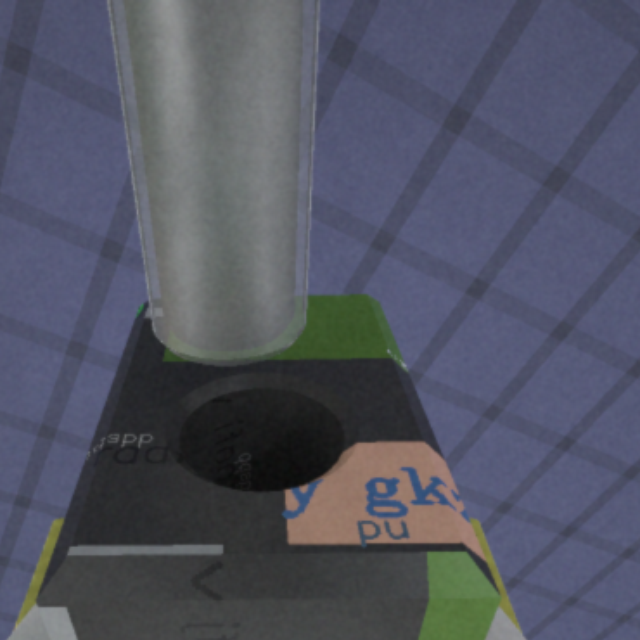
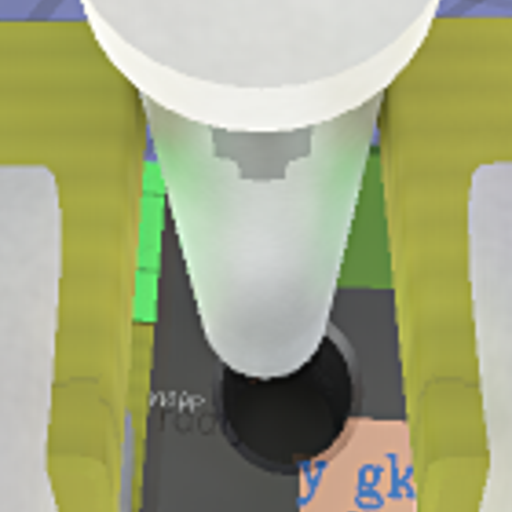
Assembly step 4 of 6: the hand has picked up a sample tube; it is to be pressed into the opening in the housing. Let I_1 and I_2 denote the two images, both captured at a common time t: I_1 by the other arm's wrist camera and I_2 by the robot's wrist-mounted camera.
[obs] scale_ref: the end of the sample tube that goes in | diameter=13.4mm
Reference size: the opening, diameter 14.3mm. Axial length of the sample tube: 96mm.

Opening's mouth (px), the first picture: (261, 424)
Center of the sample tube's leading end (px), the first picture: (229, 329)
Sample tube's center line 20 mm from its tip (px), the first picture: (217, 67)
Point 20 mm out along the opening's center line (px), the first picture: (259, 178)
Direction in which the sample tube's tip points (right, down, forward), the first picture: [0.03, 0.79, 0.61]
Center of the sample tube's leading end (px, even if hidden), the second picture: (264, 309)
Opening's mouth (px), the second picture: (287, 387)
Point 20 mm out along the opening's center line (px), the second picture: (290, 357)
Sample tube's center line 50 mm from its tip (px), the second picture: (262, 189)
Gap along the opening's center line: 6 mm
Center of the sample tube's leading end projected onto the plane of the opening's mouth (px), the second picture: (264, 319)
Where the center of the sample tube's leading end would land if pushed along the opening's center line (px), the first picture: (232, 381)
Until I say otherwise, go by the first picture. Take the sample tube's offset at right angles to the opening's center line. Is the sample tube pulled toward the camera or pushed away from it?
pushed
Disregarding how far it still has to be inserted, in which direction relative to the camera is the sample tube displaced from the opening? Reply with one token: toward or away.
away
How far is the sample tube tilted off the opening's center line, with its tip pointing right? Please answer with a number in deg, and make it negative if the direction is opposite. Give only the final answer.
0
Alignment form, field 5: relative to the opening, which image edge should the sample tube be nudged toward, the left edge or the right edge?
Right edge
